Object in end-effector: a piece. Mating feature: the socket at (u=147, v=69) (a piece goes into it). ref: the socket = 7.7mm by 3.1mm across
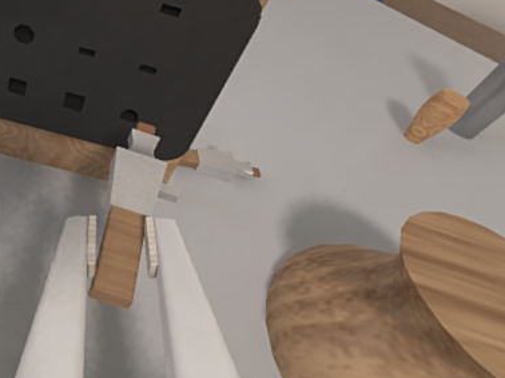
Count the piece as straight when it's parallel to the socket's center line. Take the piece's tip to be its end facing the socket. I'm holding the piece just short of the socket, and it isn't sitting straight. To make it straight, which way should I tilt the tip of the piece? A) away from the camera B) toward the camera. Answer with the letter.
A
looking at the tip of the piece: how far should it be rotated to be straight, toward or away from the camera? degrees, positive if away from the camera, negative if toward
+3.7°
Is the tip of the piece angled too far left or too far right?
Too far right
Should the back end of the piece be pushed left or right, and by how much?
Right, 6.2°
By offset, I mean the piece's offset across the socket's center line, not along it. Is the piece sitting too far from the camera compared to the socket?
Yes
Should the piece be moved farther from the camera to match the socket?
No
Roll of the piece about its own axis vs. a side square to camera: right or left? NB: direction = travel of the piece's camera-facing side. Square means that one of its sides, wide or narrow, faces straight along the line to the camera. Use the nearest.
right
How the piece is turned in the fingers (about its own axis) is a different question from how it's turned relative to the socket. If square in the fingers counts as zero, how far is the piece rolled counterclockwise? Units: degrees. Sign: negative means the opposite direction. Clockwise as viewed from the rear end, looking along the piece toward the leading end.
-12.2
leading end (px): (146, 126)
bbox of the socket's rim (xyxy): [138, 64, 157, 74]
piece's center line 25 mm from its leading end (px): (136, 175)
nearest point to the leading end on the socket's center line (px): (146, 104)
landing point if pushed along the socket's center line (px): (147, 90)
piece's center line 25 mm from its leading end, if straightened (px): (144, 172)
